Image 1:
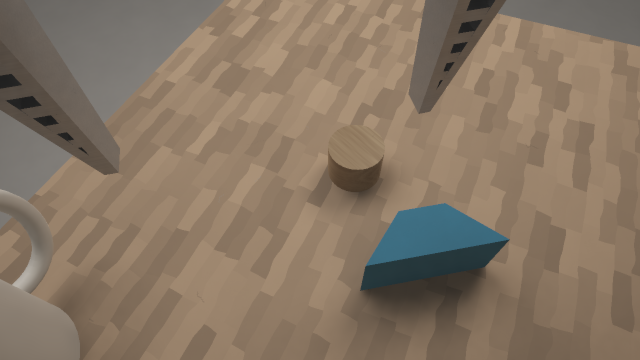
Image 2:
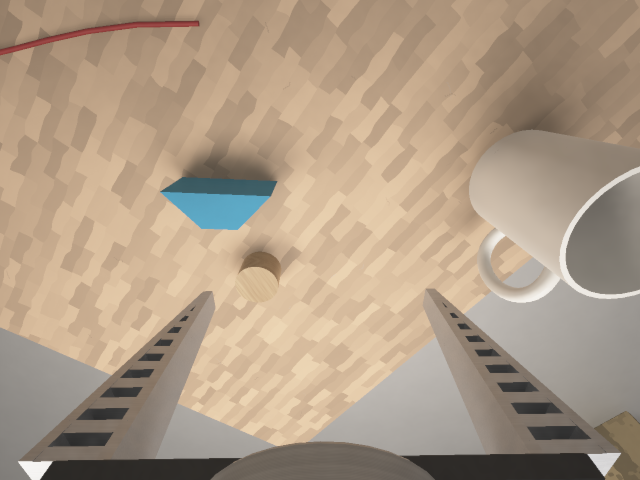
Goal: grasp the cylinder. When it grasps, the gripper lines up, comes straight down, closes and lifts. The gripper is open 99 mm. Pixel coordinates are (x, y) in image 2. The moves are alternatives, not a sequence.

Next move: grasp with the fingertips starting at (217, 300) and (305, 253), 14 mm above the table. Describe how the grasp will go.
It's held firmly, and lifts cleanly.

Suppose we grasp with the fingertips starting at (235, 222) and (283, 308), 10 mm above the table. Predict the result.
A finger hits the trapezoidal plastic block on the way in.

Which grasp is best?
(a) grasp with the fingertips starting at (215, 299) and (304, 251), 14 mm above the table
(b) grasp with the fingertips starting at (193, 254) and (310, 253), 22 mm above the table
(a)
